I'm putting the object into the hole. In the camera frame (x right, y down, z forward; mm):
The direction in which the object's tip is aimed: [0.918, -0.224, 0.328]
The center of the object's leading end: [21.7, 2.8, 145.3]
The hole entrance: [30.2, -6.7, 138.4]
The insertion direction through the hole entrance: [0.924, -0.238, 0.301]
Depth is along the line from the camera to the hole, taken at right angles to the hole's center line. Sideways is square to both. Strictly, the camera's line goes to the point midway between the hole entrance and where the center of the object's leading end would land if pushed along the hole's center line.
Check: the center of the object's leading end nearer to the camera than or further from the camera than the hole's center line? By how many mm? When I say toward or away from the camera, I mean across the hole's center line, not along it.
10 mm further

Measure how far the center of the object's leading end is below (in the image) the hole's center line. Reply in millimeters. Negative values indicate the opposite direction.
7

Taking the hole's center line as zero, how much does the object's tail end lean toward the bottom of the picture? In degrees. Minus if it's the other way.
-1

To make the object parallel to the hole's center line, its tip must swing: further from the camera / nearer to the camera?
nearer
